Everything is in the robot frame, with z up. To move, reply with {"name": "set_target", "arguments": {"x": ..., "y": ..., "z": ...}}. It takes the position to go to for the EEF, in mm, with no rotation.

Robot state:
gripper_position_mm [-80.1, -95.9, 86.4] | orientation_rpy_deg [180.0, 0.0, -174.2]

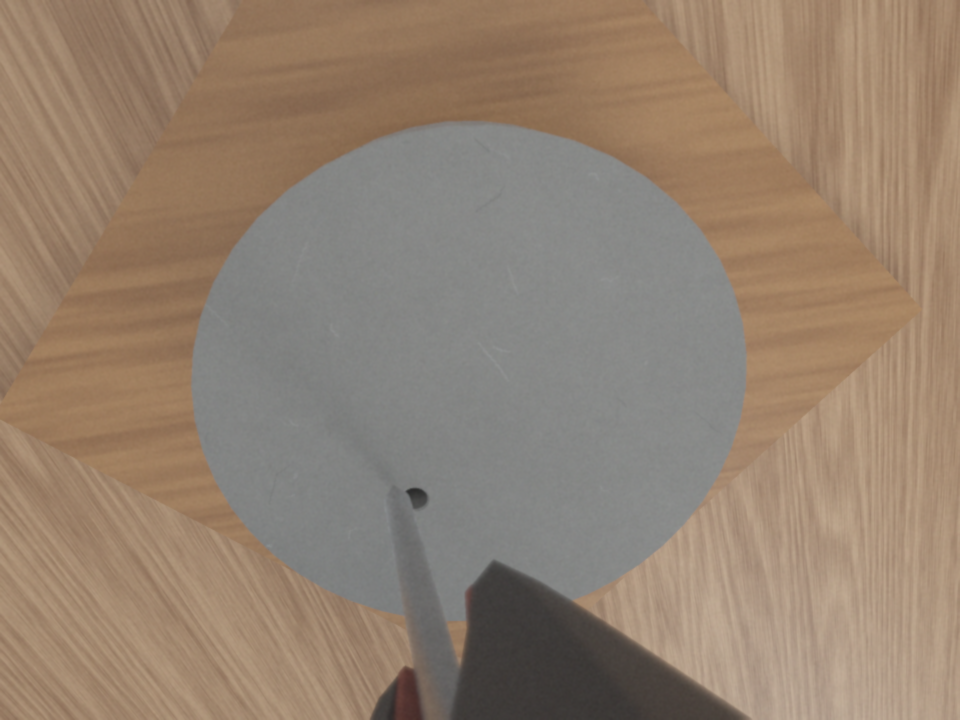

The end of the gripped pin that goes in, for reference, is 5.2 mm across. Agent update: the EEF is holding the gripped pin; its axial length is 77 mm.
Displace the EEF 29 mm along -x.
{"name": "set_target", "arguments": {"x": -109.1, "y": -95.9, "z": 86.4}}
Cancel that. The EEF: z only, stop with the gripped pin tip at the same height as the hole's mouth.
{"name": "set_target", "arguments": {"x": -80.1, "y": -95.9, "z": 86.1}}
